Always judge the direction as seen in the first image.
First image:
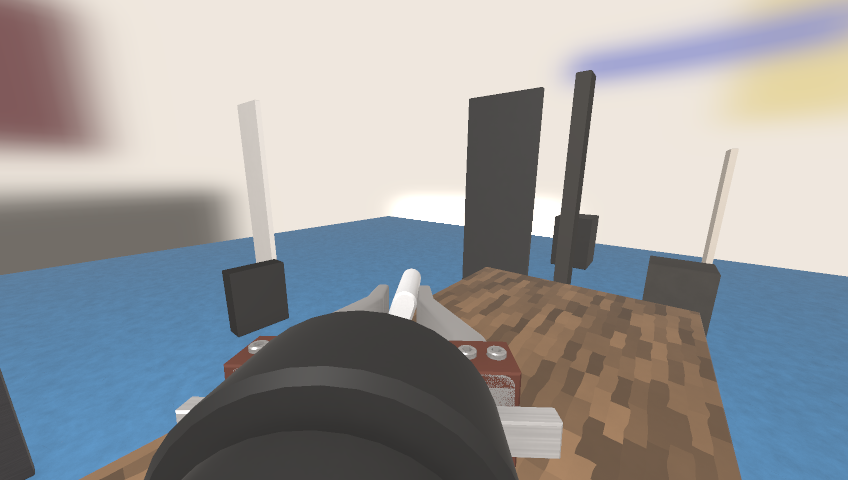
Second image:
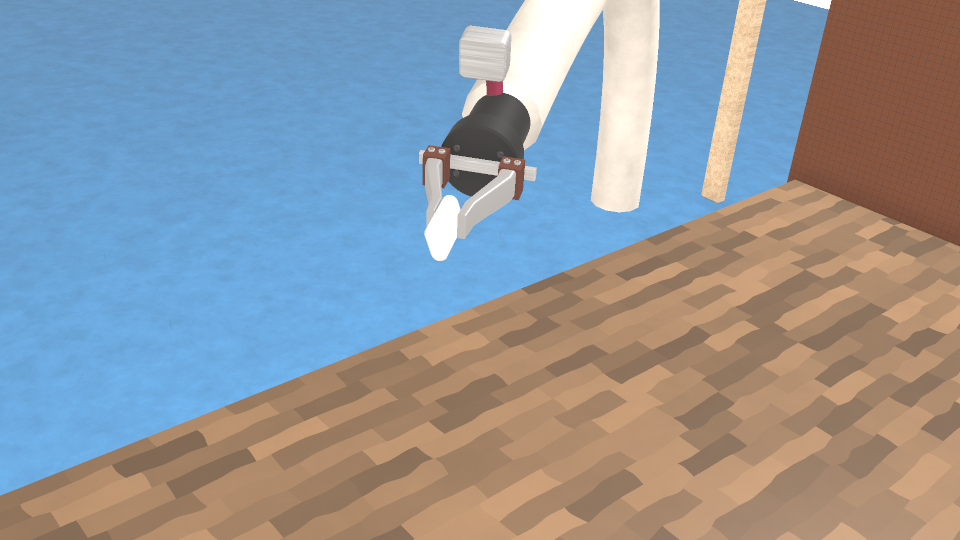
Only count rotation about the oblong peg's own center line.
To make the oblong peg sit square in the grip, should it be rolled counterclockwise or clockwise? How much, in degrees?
counterclockwise, 18°
